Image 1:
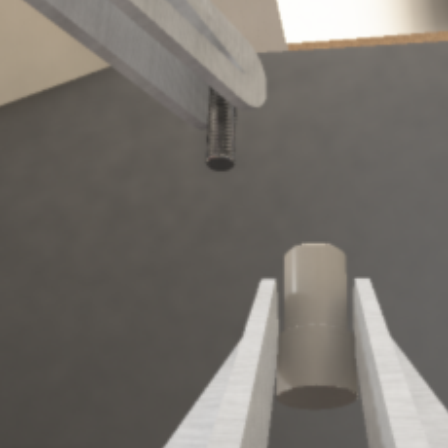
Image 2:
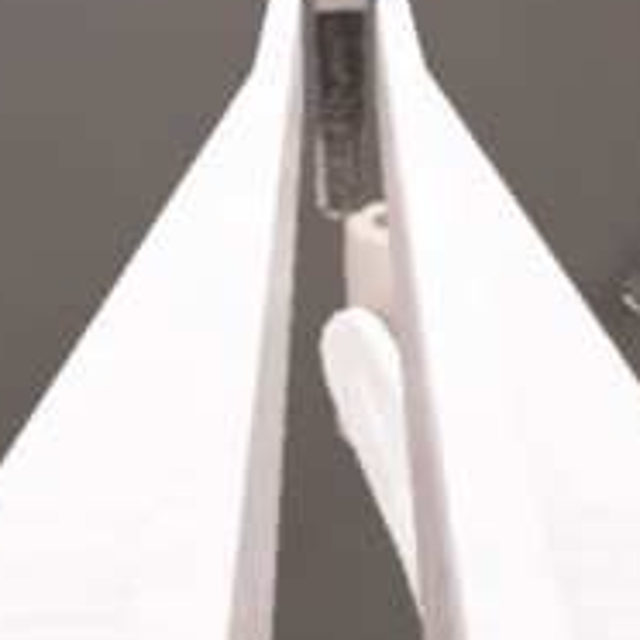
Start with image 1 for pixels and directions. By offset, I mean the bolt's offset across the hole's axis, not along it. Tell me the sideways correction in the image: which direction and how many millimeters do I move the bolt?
Right, 20 mm
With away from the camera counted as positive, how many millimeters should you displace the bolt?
16 mm
